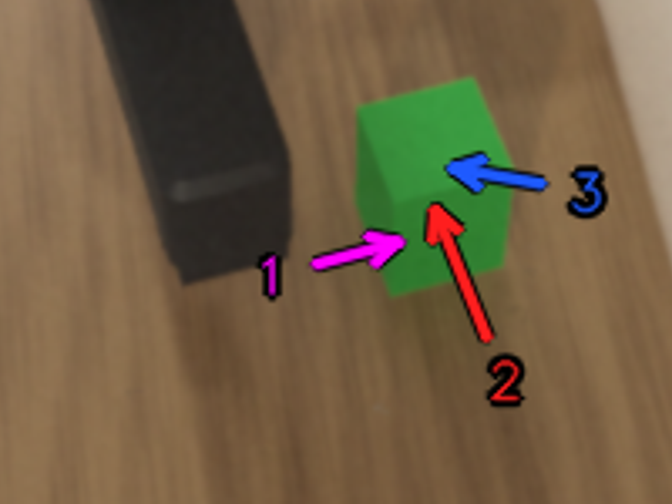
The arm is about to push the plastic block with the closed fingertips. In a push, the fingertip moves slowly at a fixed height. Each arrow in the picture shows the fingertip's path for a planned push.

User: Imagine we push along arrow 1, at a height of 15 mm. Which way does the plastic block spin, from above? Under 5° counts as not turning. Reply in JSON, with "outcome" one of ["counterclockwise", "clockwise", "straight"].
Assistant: {"outcome": "counterclockwise"}
